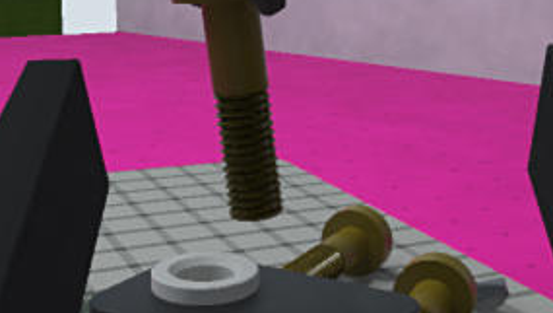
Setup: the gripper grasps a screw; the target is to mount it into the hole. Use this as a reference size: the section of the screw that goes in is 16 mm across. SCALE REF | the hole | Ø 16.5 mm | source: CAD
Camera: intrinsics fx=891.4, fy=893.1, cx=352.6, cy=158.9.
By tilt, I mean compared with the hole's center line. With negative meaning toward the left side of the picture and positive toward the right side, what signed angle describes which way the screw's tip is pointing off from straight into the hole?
+7°
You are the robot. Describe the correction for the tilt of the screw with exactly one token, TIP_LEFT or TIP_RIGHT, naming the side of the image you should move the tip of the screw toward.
TIP_LEFT
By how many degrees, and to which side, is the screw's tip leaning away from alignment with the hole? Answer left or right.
7 degrees, right
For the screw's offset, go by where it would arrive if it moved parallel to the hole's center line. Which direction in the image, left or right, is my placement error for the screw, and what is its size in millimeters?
Right, 14.4 mm
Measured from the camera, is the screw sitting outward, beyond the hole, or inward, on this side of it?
Outward
